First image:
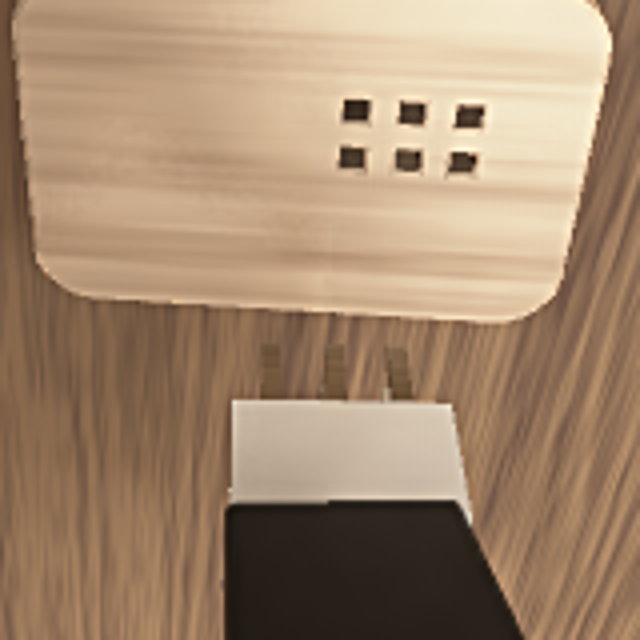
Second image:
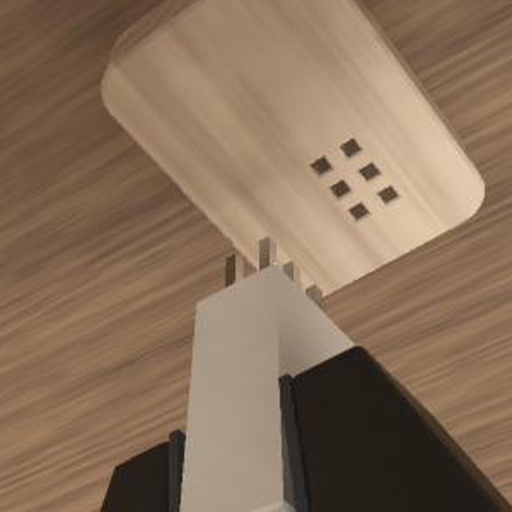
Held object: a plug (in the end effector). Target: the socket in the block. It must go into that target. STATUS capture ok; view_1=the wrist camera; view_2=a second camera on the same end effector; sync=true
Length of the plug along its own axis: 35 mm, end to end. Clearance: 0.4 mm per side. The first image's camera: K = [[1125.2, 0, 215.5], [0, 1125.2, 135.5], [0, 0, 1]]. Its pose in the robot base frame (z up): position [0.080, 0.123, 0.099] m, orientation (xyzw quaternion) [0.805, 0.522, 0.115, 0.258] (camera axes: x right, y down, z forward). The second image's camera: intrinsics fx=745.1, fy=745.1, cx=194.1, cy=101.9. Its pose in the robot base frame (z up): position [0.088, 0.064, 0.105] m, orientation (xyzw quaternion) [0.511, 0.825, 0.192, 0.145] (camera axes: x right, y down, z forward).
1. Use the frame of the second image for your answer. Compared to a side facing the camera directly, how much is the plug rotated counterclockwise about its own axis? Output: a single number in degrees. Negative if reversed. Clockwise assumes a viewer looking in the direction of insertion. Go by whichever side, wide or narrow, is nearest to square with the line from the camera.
33.9

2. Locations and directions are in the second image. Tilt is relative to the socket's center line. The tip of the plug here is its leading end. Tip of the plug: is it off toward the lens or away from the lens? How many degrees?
Toward the lens, 5.0°

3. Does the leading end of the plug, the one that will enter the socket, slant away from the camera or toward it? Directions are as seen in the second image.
toward

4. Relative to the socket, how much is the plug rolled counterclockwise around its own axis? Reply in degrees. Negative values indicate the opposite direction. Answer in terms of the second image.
0.0

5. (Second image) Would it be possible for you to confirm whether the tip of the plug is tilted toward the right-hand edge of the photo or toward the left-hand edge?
It is tilted toward the right-hand edge.

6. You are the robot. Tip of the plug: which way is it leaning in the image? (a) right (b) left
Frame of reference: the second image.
a

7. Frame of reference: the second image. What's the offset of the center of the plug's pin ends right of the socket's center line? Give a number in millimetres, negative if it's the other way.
-12.8

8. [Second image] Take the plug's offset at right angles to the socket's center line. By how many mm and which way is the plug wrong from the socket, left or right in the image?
12.8 mm left
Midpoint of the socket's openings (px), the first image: (409, 139)
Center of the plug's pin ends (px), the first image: (331, 372)
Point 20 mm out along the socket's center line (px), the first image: (425, 280)
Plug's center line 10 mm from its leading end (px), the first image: (338, 473)
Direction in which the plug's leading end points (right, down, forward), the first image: [0.03, -0.60, 0.80]
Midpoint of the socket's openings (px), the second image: (355, 181)
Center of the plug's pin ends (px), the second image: (274, 274)
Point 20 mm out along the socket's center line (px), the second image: (378, 271)
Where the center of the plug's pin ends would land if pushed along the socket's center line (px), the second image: (268, 189)
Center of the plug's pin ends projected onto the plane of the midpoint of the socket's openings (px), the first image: (330, 231)

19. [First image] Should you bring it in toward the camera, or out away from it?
In toward the camera

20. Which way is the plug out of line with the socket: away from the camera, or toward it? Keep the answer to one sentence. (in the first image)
It is out of line away from the camera.
